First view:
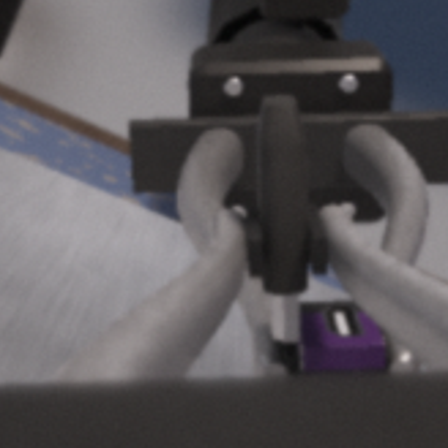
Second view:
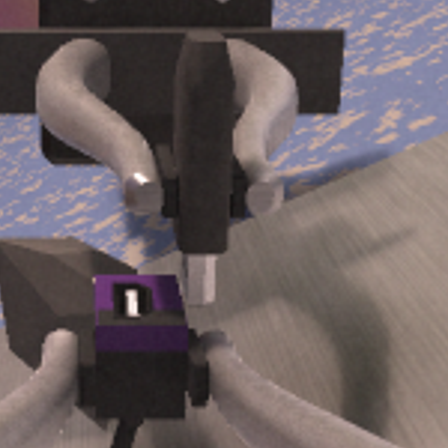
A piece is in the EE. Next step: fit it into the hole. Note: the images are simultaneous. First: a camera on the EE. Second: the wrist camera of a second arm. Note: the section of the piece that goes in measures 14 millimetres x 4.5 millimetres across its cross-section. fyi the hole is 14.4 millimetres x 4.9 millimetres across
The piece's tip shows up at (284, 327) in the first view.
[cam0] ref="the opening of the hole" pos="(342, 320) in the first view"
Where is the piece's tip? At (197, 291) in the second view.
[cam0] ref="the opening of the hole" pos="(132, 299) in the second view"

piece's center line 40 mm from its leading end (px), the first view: (279, 107)
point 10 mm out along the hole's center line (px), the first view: (341, 268)
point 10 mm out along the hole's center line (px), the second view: (133, 240)
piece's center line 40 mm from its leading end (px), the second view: (205, 44)
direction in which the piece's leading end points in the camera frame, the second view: [0.00, 0.95, 0.32]
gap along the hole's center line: 0.0 cm
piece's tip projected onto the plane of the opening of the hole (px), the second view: (197, 292)
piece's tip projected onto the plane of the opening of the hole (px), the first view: (284, 328)
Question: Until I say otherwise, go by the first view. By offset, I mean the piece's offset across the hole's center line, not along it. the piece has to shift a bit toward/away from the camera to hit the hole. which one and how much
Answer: away, 4 mm
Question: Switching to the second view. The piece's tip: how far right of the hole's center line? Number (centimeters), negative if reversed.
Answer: +1.0
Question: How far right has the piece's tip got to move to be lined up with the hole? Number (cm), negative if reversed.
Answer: -1.0
